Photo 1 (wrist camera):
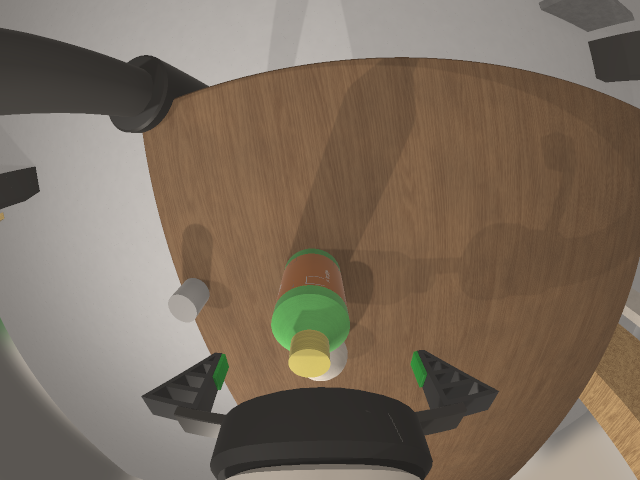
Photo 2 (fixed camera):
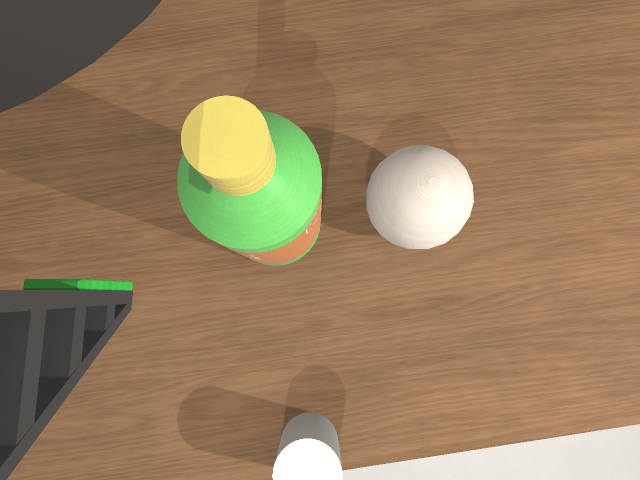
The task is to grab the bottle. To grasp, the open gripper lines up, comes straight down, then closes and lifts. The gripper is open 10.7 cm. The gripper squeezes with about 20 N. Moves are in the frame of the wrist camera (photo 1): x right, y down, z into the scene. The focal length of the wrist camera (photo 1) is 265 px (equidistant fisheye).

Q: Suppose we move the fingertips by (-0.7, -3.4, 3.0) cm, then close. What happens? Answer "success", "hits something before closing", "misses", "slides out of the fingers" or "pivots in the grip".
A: misses
